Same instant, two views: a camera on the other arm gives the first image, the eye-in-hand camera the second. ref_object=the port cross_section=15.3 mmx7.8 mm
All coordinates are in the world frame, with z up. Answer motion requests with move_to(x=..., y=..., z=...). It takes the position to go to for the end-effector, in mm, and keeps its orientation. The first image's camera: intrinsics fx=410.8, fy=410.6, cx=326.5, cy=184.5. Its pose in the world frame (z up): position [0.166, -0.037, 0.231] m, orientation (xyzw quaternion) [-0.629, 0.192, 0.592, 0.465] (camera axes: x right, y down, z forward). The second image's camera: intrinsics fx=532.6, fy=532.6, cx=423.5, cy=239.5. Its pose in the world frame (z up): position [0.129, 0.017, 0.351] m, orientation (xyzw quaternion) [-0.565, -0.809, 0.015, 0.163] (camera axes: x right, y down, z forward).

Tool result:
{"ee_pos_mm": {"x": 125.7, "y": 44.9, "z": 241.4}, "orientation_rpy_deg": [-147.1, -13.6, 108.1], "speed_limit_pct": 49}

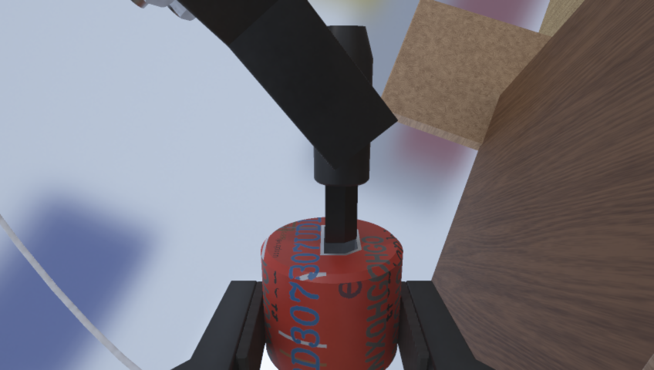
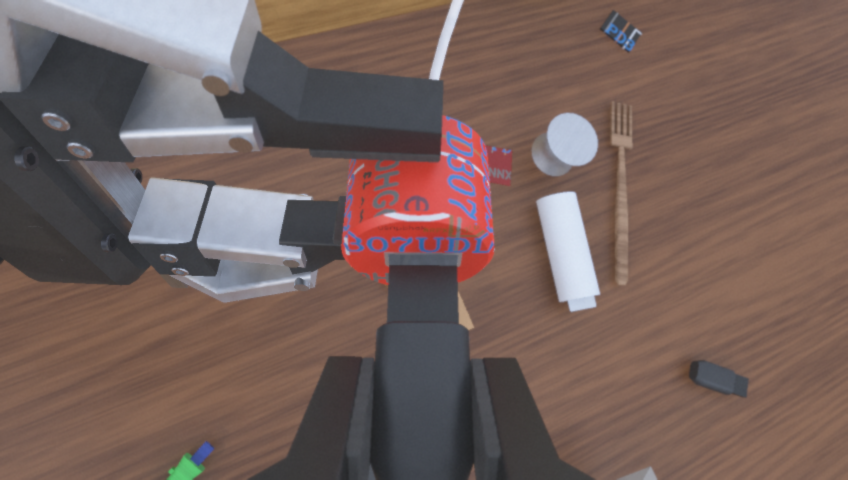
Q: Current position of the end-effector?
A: {"x": 125.7, "y": 44.9, "z": 241.4}

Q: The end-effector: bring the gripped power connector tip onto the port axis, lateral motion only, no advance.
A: move_to(x=125.7, y=44.9, z=241.4)
